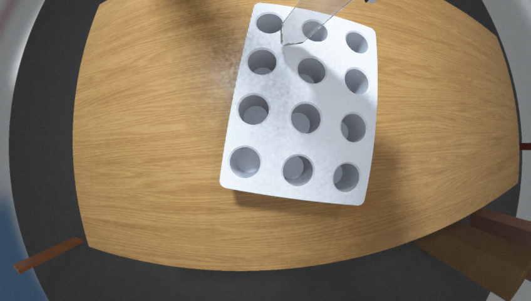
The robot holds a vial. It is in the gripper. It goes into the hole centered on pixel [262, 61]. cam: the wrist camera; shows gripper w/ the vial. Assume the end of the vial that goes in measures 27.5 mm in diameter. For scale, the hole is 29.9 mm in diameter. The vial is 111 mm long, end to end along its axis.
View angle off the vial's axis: 38.6°
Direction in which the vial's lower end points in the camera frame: [-0.32, -0.01, 0.95]
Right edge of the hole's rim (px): [276, 62]
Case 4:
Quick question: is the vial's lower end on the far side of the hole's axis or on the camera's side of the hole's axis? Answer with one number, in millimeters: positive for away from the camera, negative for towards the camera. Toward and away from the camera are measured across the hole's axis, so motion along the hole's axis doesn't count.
20.7
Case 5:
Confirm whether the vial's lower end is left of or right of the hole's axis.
Right
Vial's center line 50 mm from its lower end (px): [307, 17]
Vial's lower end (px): [283, 43]
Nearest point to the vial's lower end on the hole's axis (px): [261, 58]
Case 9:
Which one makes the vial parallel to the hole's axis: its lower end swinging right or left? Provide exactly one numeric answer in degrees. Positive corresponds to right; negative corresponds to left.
18.5
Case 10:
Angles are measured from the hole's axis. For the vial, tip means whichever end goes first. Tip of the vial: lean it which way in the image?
Right
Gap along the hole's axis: 5.4 mm
